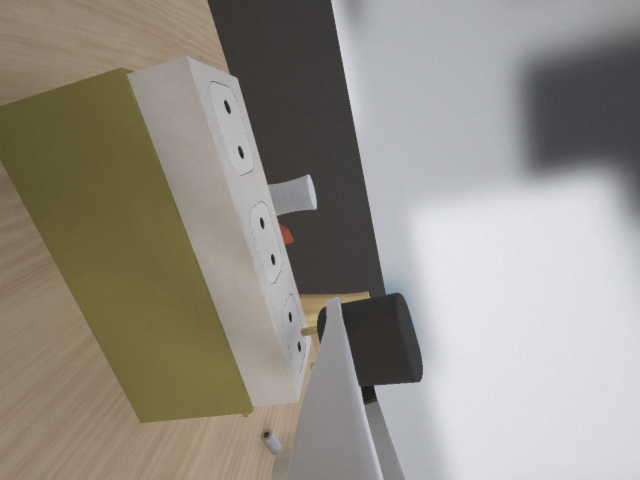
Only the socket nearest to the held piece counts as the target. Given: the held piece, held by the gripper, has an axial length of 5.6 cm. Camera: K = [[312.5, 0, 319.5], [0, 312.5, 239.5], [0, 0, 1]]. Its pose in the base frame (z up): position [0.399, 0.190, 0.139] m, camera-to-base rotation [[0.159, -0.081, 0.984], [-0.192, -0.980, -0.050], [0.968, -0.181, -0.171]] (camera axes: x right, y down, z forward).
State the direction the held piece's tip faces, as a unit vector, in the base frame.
[0.24, -0.11, -0.96]

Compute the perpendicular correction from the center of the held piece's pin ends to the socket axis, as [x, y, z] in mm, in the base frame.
[-2.1, 11.0, 0.0]

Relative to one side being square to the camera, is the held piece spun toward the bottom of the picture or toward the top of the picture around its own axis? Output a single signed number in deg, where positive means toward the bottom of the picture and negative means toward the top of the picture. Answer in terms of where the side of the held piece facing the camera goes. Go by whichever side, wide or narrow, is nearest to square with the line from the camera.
19

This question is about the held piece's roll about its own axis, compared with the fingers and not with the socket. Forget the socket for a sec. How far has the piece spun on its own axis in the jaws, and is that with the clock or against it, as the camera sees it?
18 degrees with the clock

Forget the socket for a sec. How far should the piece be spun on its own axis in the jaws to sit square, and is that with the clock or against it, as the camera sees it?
18 degrees against the clock

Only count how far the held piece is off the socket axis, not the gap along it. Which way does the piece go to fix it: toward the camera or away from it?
Toward the camera, 5.8 mm.

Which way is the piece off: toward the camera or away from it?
Away from the camera, 5.8 mm.

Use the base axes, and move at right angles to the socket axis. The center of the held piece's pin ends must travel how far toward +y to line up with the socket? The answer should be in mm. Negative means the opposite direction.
11.0

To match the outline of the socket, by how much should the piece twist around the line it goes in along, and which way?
Anticlockwise, 18°.

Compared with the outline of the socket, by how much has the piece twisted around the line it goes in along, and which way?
Clockwise, 18°.

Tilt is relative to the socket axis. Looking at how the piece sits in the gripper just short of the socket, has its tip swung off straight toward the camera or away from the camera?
Its tip has swung 15° away from the camera.

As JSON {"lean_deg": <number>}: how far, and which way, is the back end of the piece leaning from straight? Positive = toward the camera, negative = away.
{"lean_deg": 15}
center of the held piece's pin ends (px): [306, 349]
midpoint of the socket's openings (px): [294, 332]
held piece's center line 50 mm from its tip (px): [397, 337]
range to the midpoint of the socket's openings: 17.4 cm
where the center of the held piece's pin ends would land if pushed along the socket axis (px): [299, 350]
